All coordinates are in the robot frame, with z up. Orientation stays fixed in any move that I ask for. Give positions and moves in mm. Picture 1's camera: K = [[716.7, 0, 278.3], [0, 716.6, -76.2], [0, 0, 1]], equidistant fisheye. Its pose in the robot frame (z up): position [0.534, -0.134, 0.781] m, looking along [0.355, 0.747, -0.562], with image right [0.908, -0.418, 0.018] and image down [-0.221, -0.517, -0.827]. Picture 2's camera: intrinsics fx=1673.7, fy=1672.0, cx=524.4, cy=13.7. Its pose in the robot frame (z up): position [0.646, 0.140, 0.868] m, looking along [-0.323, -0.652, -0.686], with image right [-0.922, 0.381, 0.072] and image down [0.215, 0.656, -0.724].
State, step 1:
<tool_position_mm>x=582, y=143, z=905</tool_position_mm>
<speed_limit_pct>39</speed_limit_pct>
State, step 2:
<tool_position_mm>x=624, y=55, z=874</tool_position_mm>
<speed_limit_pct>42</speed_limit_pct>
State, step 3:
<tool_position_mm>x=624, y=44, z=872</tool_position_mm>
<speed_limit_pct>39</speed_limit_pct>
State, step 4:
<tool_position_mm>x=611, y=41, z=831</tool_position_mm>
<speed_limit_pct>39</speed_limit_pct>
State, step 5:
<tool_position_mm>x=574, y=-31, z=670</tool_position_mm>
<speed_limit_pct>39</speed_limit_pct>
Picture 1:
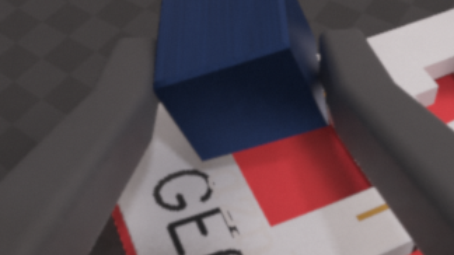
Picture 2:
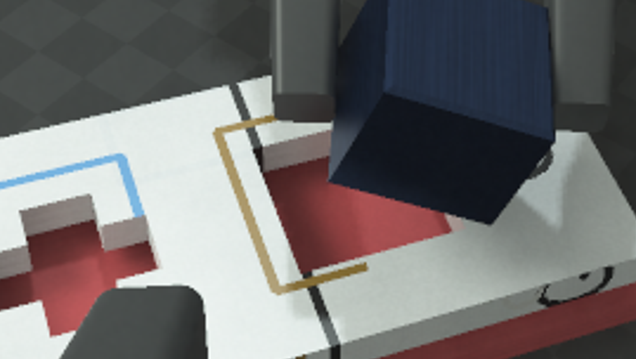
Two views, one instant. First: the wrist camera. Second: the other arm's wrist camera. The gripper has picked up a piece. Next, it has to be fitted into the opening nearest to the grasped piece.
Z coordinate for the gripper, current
670 mm
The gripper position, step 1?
x=582, y=143, z=905
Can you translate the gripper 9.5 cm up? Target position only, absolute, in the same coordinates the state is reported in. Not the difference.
x=574, y=-31, z=765
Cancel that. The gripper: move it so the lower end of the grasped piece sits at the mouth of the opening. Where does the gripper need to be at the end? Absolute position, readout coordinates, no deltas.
x=581, y=-38, z=653
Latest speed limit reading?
39%
